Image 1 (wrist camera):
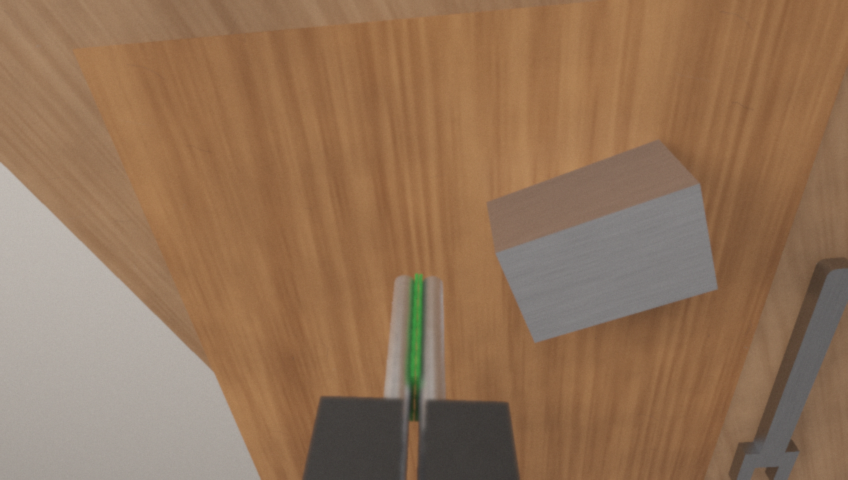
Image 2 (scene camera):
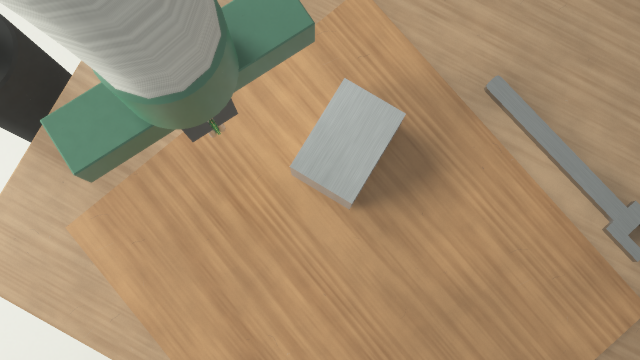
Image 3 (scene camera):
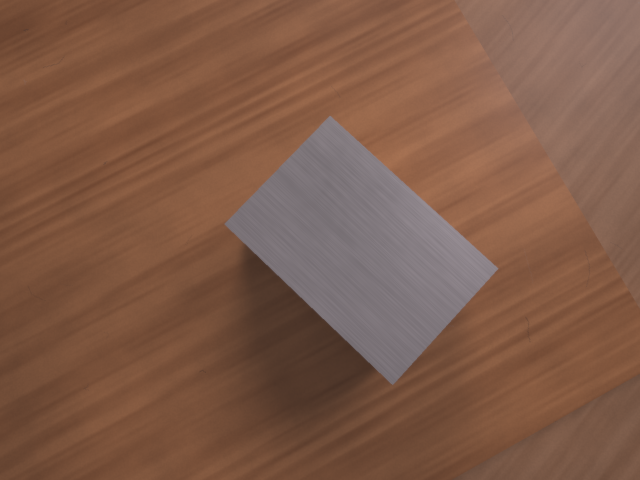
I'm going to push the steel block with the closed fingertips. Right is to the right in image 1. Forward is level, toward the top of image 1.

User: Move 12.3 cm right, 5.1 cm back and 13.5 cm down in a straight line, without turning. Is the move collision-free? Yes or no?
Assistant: No
